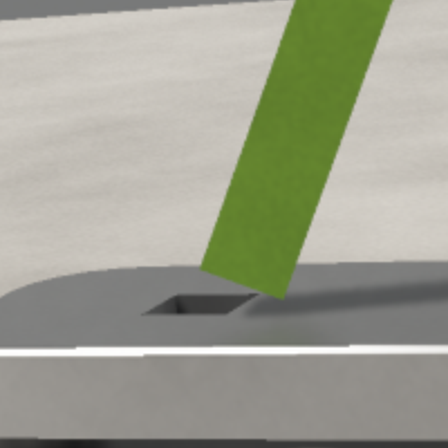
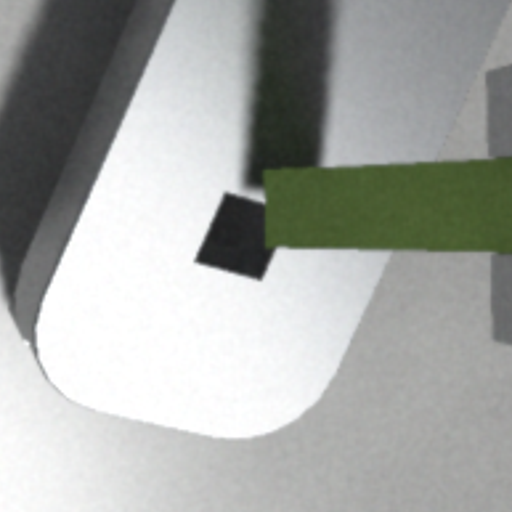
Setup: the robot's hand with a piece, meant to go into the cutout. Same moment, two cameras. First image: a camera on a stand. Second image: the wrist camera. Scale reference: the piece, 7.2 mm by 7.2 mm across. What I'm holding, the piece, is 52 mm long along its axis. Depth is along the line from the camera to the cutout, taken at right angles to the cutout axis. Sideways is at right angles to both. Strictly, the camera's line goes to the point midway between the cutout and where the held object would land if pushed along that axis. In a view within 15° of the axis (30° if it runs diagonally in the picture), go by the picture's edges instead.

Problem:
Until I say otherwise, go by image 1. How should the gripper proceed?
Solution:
Tilt the piece's rear end 24° left and 10° away from the camera, pivoting on its leading end. Roll it 15° clockwise, as seen from its rear end. Shift the piece 4 mm left and 4 mm away from the camera. Then push it straight in.
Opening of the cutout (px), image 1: (200, 304)
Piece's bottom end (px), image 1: (246, 271)
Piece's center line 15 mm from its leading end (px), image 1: (306, 104)
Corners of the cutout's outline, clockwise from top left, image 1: (140, 315), (175, 295), (259, 293), (227, 314)
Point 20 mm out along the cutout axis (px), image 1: (177, 66)
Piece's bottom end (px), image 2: (298, 208)
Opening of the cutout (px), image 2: (243, 237)
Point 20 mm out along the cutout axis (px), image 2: (320, 336)
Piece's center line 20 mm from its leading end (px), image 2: (414, 206)
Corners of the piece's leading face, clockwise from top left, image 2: (264, 169), (331, 169), (332, 246), (265, 248)
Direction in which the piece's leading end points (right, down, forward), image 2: [-0.48, 0.08, 0.87]
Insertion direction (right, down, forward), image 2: [-0.35, -0.35, 0.87]
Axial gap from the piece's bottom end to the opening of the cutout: 3 mm
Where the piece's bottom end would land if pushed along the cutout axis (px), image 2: (286, 194)
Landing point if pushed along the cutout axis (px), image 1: (249, 309)
